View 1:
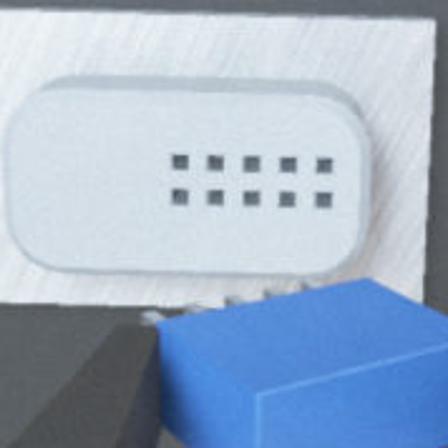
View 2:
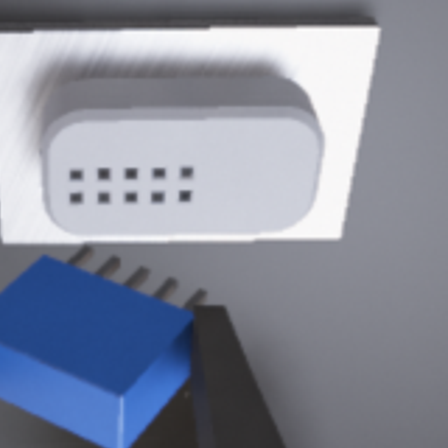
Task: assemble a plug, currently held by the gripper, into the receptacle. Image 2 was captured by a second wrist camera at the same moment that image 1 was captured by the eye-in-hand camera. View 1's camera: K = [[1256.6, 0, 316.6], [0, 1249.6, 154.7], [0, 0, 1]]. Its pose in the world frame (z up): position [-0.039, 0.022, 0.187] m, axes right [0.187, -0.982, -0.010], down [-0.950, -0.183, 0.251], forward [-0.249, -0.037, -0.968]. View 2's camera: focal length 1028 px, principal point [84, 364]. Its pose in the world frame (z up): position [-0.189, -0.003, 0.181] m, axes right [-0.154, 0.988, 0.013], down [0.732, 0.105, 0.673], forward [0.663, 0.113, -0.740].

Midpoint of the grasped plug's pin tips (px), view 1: [229, 322]
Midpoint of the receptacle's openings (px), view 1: [252, 182]
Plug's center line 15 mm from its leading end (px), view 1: [301, 369]
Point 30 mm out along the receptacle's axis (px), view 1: [236, 251]
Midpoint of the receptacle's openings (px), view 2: [131, 186]
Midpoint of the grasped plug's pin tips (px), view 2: [144, 284]
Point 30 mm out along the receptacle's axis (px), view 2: [139, 285]
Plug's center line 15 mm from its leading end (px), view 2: [91, 338]
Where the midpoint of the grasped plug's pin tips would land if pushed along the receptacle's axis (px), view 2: [132, 157]
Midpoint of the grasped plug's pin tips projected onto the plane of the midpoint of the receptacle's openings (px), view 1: [250, 222]
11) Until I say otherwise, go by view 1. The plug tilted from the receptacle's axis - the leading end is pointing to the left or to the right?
Left
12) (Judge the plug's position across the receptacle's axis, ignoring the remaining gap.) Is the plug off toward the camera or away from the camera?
away from the camera
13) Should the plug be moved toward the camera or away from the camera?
toward the camera
